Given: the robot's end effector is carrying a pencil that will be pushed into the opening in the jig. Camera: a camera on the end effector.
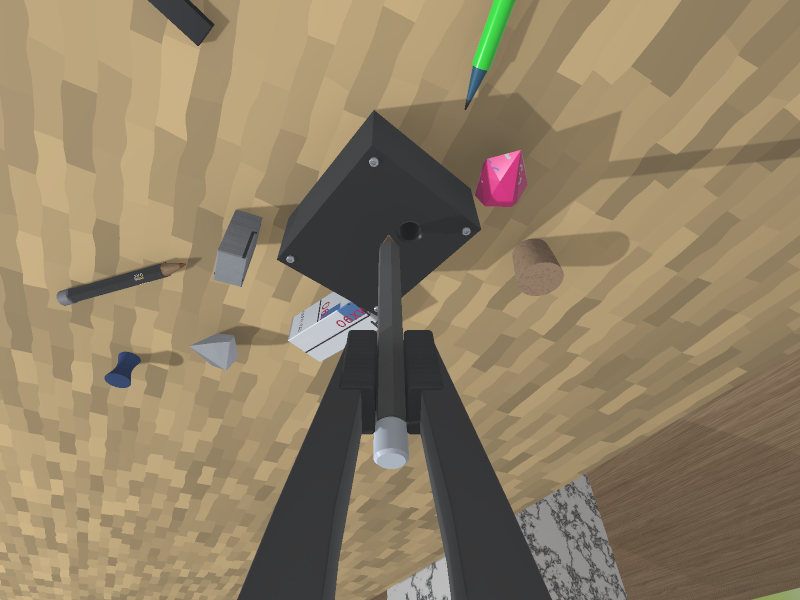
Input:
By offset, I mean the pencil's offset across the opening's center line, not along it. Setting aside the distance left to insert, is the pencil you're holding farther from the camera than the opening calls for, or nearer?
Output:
Nearer
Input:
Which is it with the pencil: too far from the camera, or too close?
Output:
Too close to the camera, 1 mm.
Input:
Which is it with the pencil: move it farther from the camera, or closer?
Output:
Move it farther from the camera, 1 mm.
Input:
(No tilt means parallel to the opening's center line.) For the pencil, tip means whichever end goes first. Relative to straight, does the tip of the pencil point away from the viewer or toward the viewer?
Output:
away
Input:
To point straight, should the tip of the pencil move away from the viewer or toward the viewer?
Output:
toward
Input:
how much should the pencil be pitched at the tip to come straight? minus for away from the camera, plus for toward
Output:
+4°
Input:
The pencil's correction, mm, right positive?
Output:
11 mm
